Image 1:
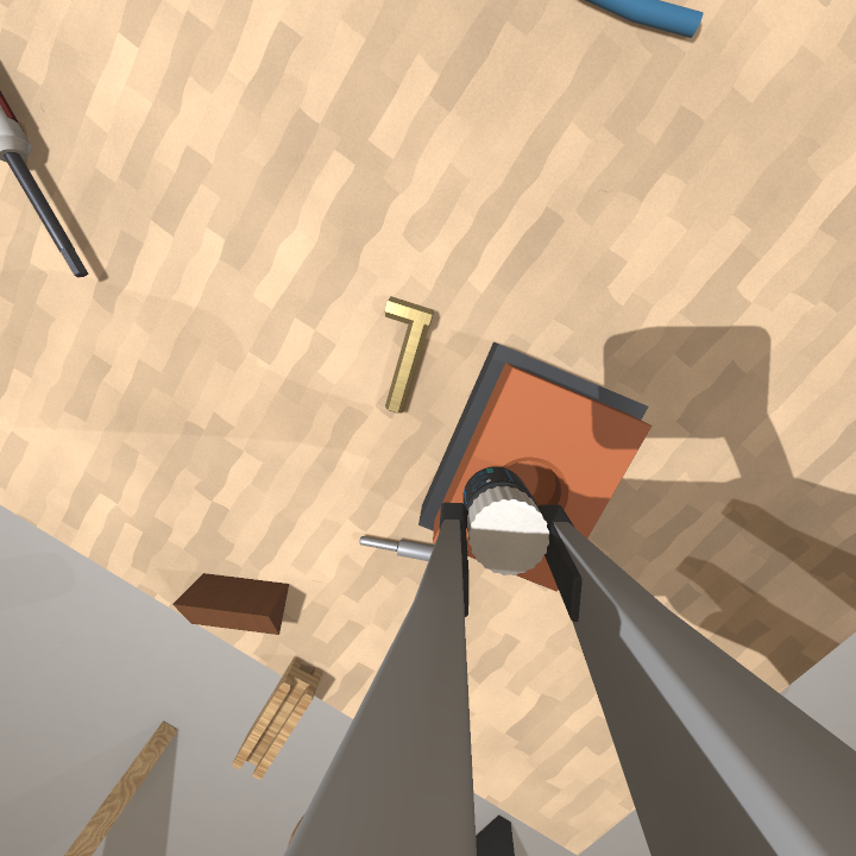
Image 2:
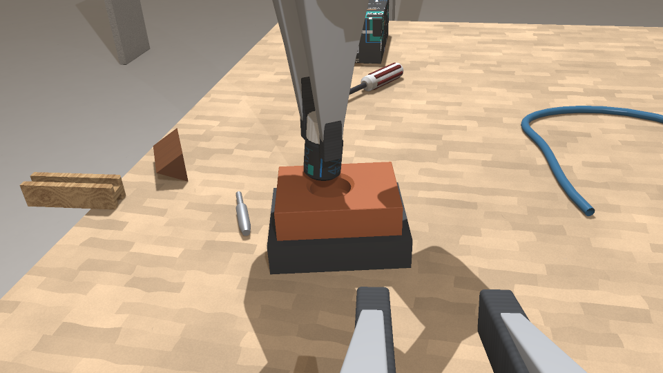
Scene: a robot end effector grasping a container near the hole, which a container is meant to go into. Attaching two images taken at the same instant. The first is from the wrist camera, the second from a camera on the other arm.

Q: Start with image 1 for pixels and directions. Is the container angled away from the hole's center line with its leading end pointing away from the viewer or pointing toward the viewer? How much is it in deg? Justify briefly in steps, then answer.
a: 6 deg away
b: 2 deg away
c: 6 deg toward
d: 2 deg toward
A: Leading end at [494, 496]
30 mm back along its center line: [506, 529]
If it were straight, that would be at [504, 541]
The difference has a component of 10.3 px toward the viewer
At about 3.36 px/mm, that's 10.3 / 3.36 = 3.1 mm
Its back end leans asin(3.1 / 30) = 6° that way, so its leading end points away from the viewer
Answer: a
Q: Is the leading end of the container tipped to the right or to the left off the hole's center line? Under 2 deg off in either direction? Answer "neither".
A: Left
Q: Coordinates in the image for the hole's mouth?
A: [528, 494]
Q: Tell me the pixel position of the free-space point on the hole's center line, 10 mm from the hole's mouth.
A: [533, 507]
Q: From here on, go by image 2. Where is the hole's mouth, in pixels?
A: [330, 184]
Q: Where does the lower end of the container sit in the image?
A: [321, 173]
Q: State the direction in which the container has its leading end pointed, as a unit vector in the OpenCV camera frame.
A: [-0.07, 0.87, 0.49]
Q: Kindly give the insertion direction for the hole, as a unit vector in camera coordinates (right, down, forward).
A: [0.03, 0.85, 0.53]
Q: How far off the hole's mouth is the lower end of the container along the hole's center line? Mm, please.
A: 1.1 mm
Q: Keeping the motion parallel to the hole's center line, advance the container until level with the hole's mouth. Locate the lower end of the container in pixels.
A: [321, 175]
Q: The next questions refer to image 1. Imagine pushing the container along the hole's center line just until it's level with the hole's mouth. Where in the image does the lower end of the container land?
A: [493, 494]
